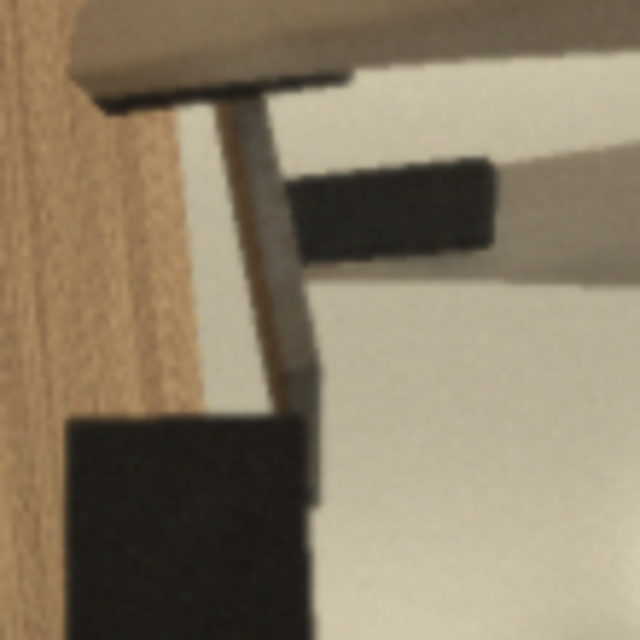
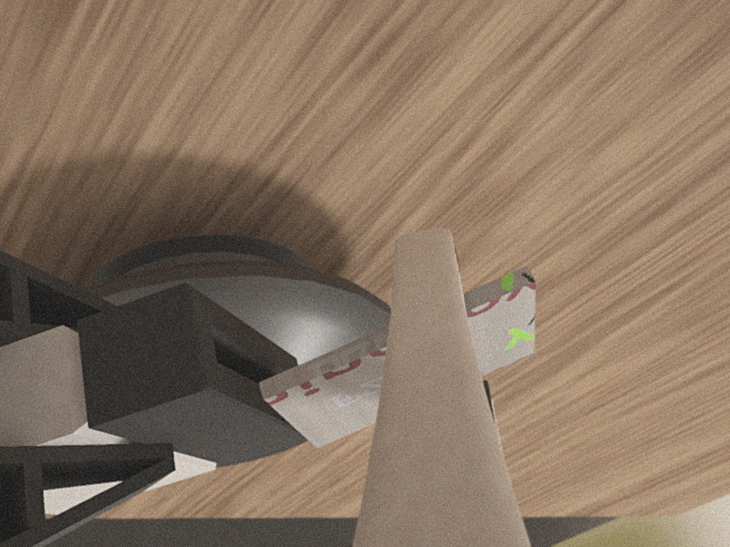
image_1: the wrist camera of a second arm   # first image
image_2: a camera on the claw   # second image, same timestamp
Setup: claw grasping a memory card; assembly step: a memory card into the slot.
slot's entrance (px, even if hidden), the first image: x=187, y=490
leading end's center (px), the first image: x=305, y=446
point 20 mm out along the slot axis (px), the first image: x=180, y=181
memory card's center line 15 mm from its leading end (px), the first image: x=261, y=228
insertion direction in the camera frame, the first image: [0.02, 0.92, -0.38]
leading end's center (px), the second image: x=290, y=419
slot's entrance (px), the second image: x=260, y=370
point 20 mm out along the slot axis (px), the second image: x=410, y=320
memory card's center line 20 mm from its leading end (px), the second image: x=441, y=353
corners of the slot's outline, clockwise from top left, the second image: x=213, y=330, x=292, y=378, x=297, y=401, x=218, y=358
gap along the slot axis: 3 mm
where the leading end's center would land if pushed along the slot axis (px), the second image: x=271, y=425
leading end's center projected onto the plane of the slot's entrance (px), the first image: x=307, y=487
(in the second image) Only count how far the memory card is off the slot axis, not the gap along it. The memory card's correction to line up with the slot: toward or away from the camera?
Away
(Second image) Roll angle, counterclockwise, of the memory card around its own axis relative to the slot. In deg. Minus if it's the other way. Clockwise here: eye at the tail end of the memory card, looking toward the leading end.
-2.8
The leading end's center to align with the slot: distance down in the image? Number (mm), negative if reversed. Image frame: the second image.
-7
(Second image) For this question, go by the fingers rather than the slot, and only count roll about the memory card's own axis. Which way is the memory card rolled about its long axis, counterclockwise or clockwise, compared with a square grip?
counterclockwise
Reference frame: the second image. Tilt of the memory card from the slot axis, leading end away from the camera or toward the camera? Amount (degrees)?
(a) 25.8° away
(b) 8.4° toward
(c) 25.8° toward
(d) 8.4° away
b
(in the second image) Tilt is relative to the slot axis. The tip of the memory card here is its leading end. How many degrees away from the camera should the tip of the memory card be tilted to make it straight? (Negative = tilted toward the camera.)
8.4°
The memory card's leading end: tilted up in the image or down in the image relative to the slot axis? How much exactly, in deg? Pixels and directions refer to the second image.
5.7° down
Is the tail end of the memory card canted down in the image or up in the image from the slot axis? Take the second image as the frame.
up
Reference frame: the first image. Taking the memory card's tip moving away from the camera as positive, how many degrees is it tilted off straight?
-6.1°
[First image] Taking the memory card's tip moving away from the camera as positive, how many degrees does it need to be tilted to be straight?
6.1°
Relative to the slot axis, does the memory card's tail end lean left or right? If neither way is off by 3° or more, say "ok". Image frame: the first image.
left
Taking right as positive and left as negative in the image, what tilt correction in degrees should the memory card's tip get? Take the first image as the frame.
-8.1°
